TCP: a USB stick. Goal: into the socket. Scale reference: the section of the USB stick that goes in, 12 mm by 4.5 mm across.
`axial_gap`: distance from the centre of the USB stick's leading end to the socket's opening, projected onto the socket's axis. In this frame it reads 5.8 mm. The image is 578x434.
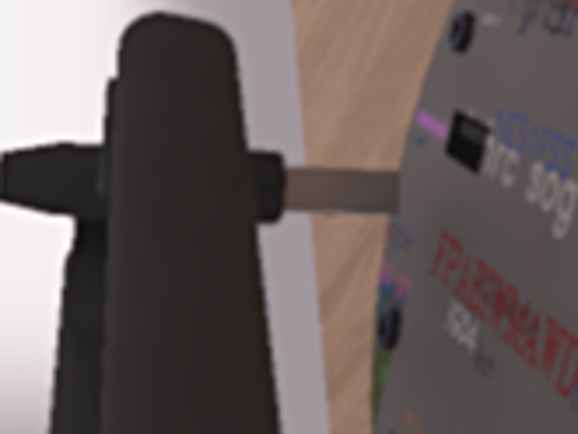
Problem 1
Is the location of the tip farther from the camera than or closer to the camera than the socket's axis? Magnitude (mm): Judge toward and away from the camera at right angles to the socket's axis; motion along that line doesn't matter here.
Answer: Farther, 4.9 mm
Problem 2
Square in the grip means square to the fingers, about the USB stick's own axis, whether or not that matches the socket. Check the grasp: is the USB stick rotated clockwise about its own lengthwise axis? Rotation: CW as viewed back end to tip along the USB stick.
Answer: No
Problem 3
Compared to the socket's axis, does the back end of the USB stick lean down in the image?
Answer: Yes
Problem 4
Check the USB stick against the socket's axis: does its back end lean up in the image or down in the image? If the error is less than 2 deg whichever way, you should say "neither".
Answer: Down
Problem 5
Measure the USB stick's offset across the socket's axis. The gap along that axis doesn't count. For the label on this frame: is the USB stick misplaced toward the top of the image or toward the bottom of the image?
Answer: Bottom
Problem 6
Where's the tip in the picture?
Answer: [385, 194]
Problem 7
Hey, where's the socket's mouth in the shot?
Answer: [466, 140]
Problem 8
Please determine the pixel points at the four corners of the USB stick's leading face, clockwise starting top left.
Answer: [372, 174], [400, 170], [399, 215], [371, 216]
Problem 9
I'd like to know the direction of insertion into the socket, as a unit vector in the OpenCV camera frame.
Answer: [0.97, 0.20, 0.13]
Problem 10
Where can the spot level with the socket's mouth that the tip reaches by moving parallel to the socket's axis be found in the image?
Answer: [437, 204]
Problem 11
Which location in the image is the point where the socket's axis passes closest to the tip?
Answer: [412, 129]
